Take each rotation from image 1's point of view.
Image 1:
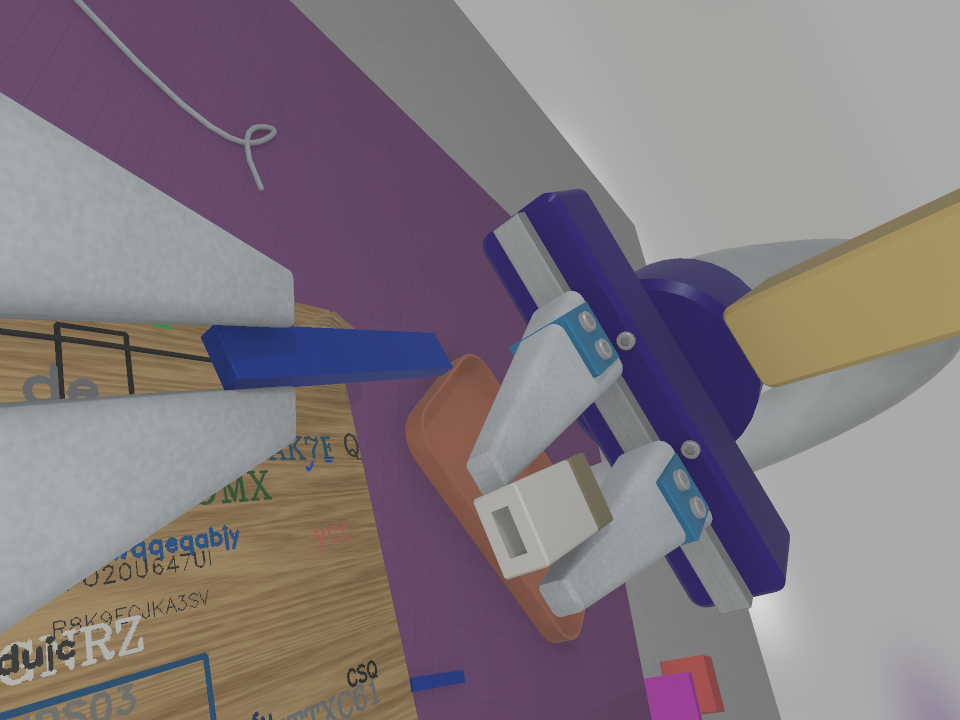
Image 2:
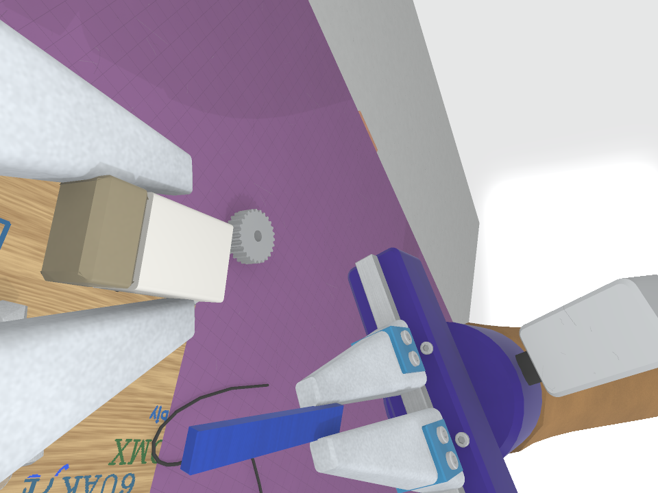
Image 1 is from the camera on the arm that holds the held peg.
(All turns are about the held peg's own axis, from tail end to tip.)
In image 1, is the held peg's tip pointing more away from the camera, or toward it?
Away
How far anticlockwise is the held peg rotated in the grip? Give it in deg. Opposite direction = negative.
31.7
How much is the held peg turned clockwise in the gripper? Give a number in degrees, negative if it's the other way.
-31.7
